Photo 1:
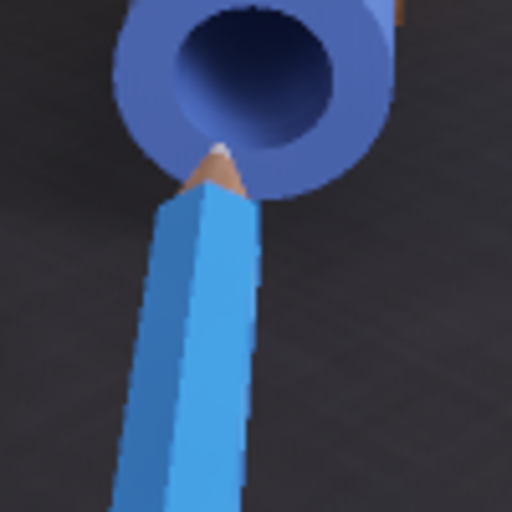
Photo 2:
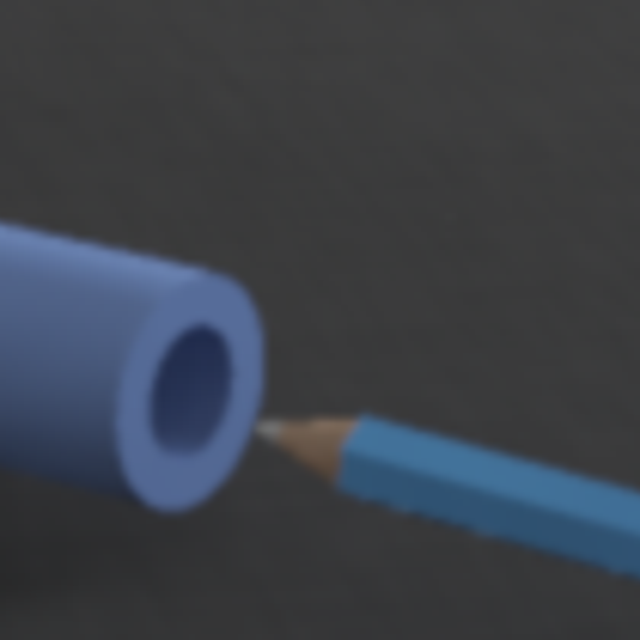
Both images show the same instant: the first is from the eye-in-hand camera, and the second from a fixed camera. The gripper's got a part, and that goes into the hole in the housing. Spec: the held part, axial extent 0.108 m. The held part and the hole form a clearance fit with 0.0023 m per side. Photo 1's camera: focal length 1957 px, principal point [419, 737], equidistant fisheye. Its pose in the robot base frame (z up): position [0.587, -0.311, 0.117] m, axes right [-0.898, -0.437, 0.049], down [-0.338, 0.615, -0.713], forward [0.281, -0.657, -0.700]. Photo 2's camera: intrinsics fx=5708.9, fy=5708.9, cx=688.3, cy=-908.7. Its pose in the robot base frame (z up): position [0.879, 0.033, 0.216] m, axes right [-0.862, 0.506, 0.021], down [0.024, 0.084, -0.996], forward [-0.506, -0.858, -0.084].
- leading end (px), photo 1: [219, 146]
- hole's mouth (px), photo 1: [252, 79]
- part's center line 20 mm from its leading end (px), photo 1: [201, 298]
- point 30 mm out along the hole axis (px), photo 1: [219, 278]
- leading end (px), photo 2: [259, 428]
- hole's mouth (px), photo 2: [191, 391]
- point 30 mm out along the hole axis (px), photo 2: [455, 455]
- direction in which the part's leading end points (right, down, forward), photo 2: [-0.84, -0.11, 0.53]
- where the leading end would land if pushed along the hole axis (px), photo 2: [179, 408]
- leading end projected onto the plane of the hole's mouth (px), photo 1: [230, 92]
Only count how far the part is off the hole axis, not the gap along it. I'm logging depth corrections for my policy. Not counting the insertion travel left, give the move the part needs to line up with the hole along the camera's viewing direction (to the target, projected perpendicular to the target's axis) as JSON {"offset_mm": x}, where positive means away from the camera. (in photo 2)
{"offset_mm": 1.2}
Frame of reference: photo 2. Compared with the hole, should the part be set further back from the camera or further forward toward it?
Further back
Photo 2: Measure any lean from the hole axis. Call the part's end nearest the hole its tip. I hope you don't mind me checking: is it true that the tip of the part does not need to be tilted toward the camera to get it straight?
Yes
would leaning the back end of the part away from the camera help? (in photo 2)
no
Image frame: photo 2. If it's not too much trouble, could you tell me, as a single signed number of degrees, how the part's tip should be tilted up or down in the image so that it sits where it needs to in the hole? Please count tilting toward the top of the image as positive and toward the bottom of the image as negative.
-2°
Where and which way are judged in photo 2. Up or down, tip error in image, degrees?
Up 2°
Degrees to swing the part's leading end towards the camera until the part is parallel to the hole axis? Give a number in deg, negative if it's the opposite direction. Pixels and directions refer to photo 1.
-2
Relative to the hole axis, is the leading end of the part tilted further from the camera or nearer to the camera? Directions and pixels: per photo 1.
nearer
